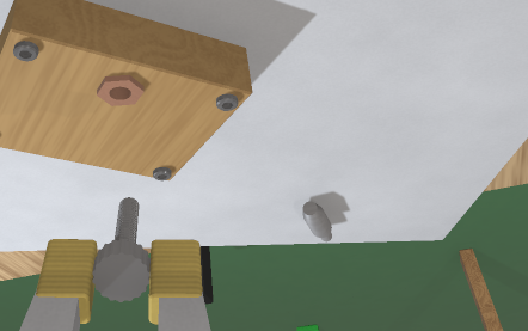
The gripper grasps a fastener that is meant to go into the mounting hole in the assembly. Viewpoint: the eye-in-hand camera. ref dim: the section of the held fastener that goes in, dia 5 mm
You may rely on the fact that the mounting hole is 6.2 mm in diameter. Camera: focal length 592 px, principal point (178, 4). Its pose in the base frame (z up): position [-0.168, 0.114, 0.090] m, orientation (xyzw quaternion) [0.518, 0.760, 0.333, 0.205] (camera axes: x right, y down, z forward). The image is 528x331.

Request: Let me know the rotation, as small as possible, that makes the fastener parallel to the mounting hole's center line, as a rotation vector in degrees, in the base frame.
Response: [-12, 28, 0]
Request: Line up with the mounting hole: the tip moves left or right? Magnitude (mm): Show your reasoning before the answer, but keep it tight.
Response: Tip at (129, 205), mounting hole at (120, 93)
Gap along the axis ≈ 30.5 mm
Pushed straight in, it lands at (131, 102)
Its miss has a component of 11.9 px right
Scale that way ≈ 3.58 px/mm
Offset = 11.9 / 3.58 = 3.3 mm
Answer: left, 3.3 mm
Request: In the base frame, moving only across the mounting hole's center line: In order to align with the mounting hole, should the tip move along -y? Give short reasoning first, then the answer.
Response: Move right ≈ -3.3 mm, along [-0.30, 0.95, 0.00]
Move to the far side ≈ -4.4 mm, along [0.95, 0.30, 0.00]
y: -3.3 × 0.95 + -4.4 × 0.3 = -4.5 mm
Answer: yes
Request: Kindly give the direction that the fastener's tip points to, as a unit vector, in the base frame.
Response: [0.47, 0.21, -0.86]
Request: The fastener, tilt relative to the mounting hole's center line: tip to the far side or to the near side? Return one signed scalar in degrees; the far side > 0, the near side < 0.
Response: 31
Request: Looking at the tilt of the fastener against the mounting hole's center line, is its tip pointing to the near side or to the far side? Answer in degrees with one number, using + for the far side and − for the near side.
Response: 31
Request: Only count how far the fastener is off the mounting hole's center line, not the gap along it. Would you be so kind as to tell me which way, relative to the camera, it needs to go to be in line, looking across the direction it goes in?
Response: Toward the camera
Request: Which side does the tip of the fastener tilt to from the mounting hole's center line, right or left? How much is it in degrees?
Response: right, 3°
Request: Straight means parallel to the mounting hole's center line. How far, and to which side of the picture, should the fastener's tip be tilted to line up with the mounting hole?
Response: 3° to the left
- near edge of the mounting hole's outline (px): (120, 86)
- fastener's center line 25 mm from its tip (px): (121, 276)
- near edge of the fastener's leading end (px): (129, 196)
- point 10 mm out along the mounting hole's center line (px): (119, 124)
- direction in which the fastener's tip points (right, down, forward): [-0.01, -0.26, 0.97]
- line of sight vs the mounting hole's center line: 55°
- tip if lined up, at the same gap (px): (115, 197)
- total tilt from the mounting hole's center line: 31°
